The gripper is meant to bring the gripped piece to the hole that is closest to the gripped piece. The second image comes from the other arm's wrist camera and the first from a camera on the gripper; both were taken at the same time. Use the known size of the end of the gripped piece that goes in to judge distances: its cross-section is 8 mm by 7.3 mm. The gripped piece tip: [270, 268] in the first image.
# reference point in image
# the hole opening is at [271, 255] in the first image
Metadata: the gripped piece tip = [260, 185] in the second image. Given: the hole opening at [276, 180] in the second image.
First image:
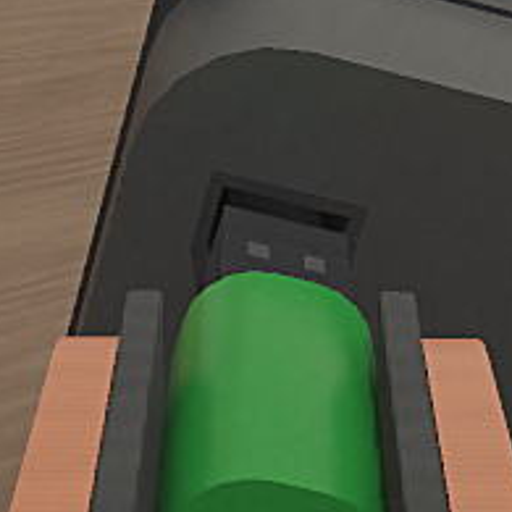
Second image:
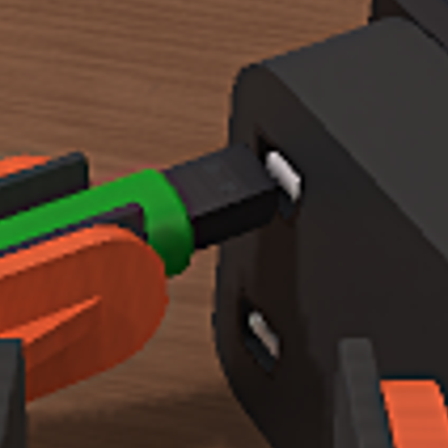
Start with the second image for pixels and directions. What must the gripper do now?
It's lined up and straight, so guide it straight in.
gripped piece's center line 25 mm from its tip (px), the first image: [269, 485]
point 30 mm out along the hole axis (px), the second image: [40, 266]
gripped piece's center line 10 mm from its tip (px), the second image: [184, 213]
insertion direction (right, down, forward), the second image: [0.87, -0.29, 0.40]
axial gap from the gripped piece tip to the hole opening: 2.1 mm
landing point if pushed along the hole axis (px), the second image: [276, 179]
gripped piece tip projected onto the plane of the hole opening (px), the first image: [270, 254]
